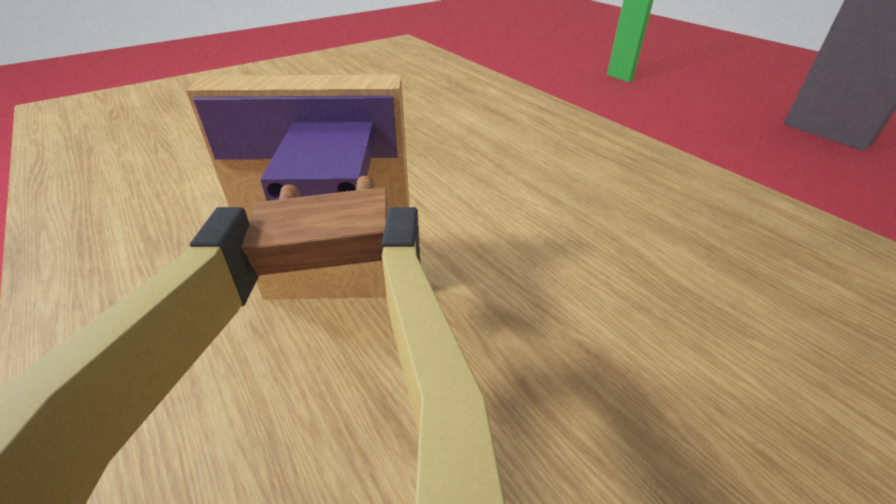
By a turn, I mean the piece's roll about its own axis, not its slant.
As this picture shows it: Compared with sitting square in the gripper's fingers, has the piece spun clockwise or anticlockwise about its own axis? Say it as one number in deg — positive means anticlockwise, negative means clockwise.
4
